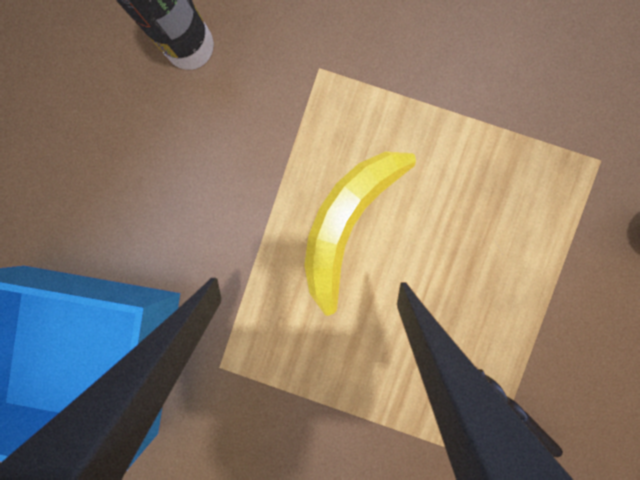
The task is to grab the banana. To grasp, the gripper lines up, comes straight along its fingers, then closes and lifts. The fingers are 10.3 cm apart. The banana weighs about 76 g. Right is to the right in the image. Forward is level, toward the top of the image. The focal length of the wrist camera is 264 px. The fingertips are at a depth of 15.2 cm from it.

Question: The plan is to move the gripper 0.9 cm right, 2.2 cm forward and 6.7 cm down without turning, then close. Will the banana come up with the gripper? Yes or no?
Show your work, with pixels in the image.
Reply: Open fingertips: (262, 245) and (387, 248)
Their height above the table: 1.2 cm
Way in: clear.
The fingers overlap it by 2.0 cm from their tips.
Width at the pads: 3.3 cm
Once gripped, the pads press on it about 20° from head-on.
Weight: about 76 g
Center of mass: (345, 221)
The pads can hold that.
Answer: Yes

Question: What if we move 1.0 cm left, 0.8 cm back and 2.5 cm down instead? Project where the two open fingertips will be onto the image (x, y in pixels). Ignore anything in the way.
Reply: (220, 293) and (372, 297)

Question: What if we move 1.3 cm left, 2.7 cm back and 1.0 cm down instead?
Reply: (206, 327) and (372, 332)
